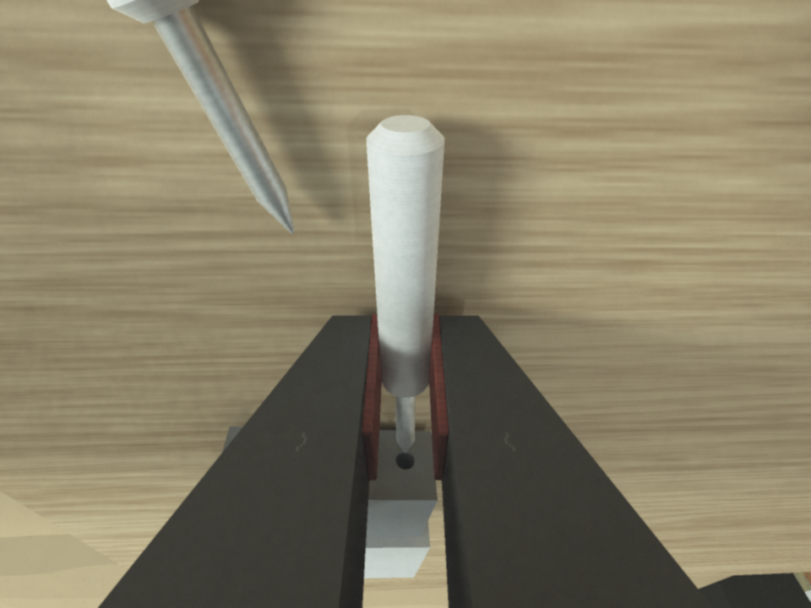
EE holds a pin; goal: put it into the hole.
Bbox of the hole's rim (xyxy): [395, 451, 414, 469]
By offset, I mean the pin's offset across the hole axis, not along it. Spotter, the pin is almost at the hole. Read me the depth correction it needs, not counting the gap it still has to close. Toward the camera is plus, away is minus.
+1.6 mm
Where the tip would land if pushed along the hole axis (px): (404, 454)
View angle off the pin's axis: 28°
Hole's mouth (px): (405, 460)
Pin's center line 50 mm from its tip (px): (405, 319)
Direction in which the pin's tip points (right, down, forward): [0.00, 0.74, 0.67]
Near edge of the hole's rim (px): (402, 469)
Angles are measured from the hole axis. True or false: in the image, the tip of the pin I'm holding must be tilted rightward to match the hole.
False
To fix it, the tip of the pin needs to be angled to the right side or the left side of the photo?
It needs to be angled to the left side.
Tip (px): (405, 452)
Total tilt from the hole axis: 7°
